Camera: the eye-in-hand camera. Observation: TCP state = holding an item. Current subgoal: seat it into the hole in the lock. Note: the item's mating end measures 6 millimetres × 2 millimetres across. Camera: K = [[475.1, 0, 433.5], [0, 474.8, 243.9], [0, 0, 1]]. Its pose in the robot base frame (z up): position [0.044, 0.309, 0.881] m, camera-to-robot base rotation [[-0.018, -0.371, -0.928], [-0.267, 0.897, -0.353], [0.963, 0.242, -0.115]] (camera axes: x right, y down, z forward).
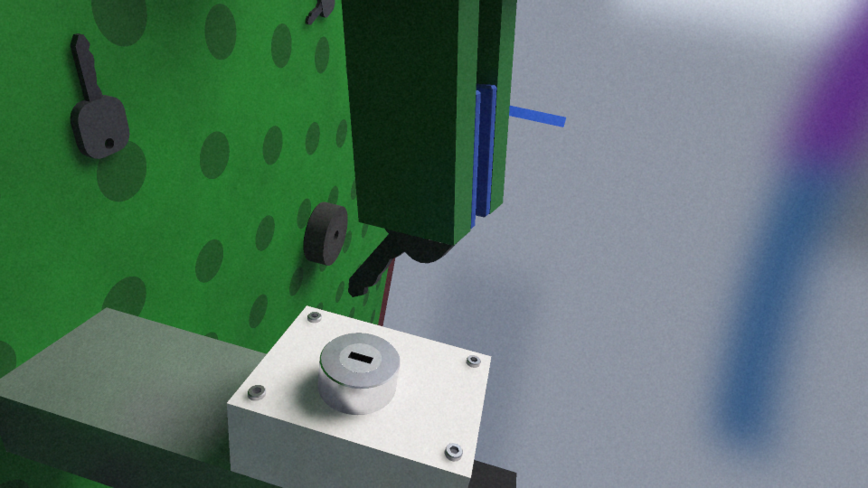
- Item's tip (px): (352, 293)
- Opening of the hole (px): (360, 357)
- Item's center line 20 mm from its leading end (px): (398, 243)
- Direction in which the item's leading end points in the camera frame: [-0.62, 0.65, 0.44]
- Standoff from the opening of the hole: 23.2 mm
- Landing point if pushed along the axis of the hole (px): (345, 361)
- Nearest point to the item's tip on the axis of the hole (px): (368, 290)
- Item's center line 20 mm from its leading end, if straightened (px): (359, 224)

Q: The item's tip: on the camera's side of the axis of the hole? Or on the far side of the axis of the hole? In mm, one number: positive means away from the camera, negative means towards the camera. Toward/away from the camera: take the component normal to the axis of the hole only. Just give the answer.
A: -2.0

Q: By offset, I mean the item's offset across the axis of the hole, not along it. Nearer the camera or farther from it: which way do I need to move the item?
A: Farther from it.

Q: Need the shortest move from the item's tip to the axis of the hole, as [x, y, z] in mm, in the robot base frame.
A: [-2.0, -2.3, 3.3]

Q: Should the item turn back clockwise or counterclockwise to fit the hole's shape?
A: counterclockwise

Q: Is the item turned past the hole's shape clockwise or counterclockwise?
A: clockwise

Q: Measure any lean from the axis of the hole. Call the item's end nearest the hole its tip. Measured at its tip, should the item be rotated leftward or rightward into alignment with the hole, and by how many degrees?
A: Rightward, 29°

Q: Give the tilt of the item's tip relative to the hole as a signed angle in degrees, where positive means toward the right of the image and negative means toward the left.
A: -29°

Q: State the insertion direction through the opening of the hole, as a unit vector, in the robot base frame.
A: [-0.75, 0.66, 0.00]

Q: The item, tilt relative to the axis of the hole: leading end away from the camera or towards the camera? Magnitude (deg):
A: Away, 7°

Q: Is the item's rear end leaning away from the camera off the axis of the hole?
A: No

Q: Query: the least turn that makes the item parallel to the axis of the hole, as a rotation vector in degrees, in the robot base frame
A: [19, 22, 2]
